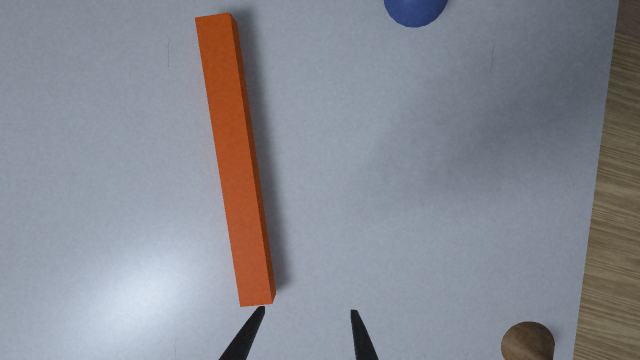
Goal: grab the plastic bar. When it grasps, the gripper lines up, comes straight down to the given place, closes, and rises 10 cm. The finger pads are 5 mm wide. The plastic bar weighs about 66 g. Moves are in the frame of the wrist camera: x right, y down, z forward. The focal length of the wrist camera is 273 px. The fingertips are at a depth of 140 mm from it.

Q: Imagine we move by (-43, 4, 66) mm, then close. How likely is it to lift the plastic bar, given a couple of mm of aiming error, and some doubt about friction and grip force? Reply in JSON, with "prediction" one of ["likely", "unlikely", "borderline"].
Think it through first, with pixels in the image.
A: Open fingertips: (225, 274) and (283, 276)
Their height above the table: 8 mm
Way in: clear.
The fingers overlap it by 7 mm from their tips.
Width at the pads: 24 mm
Once gripped, the pads press on it about 5° from head-on.
Weight: about 66 g
Center of mass: (238, 166), 83 mm horizontally from the middle of where it's gripped
The pads can hold that.
Answer: {"prediction": "likely"}
